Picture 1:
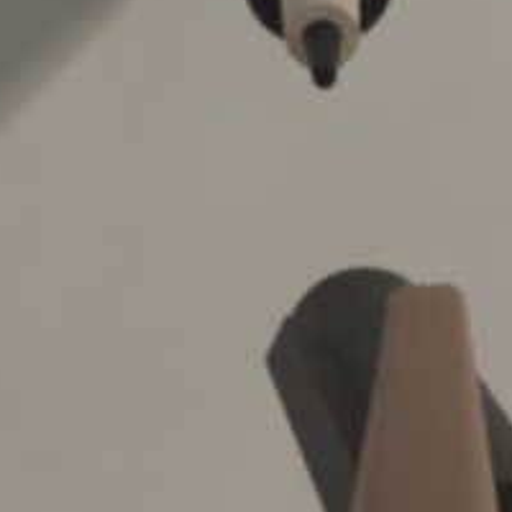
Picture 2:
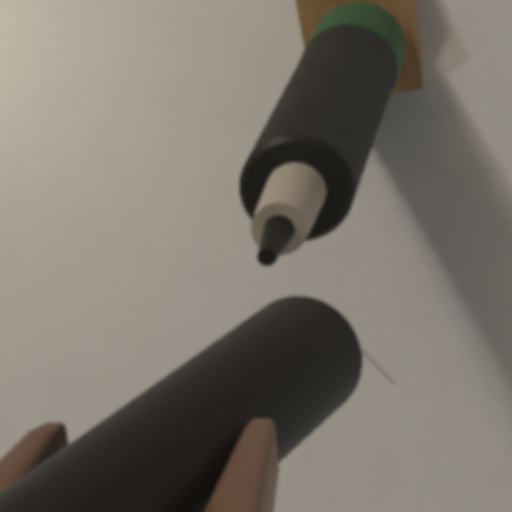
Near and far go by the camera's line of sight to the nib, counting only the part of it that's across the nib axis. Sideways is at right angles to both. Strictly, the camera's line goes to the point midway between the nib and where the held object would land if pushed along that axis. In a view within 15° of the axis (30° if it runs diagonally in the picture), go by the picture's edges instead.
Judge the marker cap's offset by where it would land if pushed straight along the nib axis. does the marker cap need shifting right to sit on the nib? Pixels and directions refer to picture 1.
no
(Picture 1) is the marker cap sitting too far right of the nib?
yes
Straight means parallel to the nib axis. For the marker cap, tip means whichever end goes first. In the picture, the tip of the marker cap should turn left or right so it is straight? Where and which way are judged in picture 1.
right
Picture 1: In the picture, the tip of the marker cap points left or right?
left
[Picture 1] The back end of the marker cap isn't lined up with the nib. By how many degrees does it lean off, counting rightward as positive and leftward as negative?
+7°
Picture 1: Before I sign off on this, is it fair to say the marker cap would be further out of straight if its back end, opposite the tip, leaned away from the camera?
No
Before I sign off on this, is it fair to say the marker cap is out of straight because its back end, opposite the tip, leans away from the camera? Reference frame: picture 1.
No
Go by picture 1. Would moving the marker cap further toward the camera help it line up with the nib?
Yes
